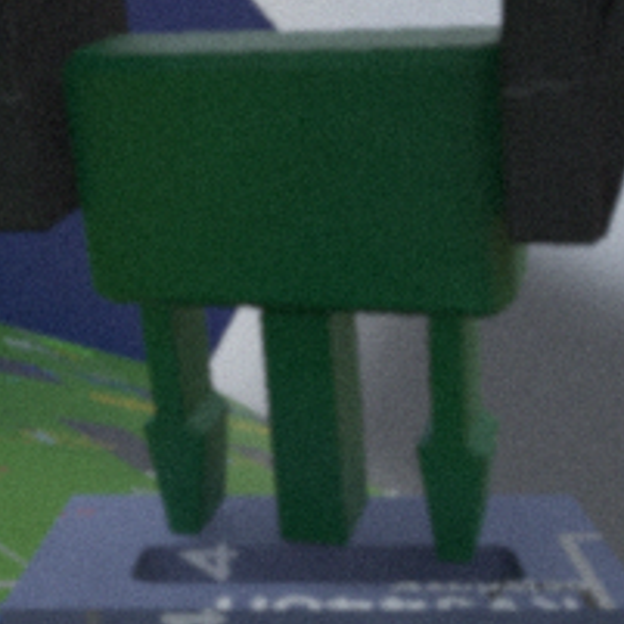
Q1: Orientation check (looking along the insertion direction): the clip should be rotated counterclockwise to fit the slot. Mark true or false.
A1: True

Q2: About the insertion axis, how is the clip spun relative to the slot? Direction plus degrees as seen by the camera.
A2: CW 18°

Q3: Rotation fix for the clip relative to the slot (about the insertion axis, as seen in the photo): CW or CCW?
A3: CCW

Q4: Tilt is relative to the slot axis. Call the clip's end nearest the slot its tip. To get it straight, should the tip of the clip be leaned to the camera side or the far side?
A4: Lean it 13° to the camera side.

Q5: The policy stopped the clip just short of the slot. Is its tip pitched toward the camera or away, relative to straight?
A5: Its tip is pitched away from the camera.

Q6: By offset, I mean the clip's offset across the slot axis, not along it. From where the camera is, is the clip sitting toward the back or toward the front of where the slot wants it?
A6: back

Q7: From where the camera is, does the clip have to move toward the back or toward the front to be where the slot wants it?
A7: front

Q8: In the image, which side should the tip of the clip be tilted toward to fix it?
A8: Left

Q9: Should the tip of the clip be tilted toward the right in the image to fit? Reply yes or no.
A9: no
